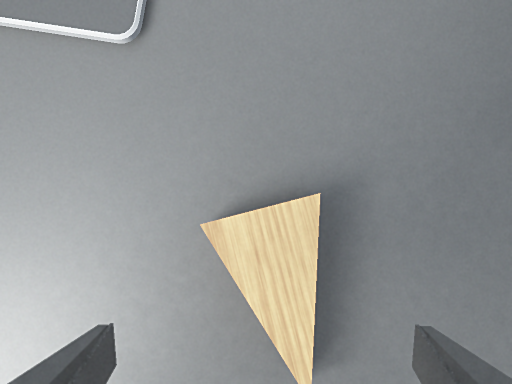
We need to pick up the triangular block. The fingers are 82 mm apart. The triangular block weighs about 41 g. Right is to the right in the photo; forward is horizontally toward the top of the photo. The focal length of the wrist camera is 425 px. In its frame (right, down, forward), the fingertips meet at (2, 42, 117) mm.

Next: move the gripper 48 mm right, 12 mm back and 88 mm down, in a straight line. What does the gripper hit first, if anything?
The triangular block

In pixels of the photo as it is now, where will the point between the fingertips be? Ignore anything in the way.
(363, 314)

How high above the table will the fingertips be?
10 mm
